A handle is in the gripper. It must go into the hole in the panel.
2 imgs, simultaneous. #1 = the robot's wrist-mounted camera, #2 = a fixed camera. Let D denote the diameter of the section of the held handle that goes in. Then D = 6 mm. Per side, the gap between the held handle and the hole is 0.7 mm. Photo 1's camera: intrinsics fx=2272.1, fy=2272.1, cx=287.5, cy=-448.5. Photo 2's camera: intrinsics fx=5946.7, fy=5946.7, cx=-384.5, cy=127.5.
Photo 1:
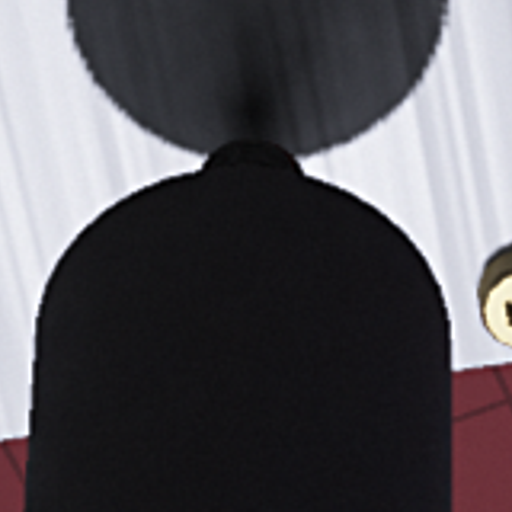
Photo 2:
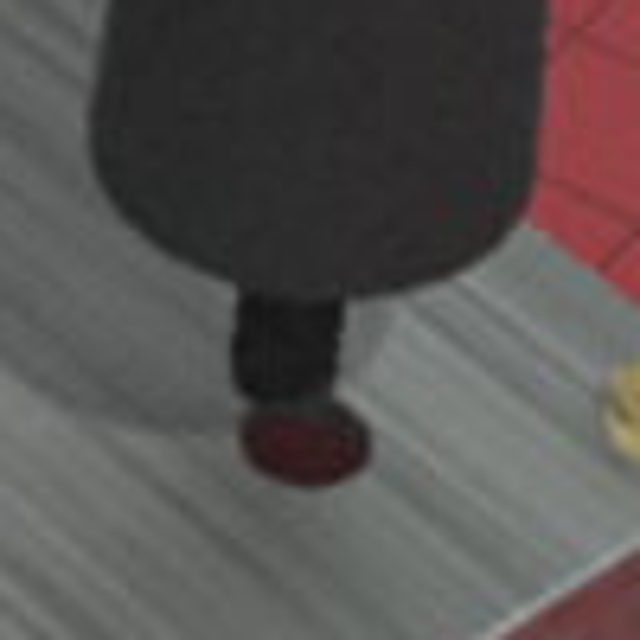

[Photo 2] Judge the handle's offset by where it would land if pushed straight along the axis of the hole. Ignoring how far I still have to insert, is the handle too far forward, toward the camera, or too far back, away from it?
It's too far back.

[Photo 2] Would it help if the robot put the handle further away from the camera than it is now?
No

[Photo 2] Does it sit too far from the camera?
Yes.

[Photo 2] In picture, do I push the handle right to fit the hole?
Yes
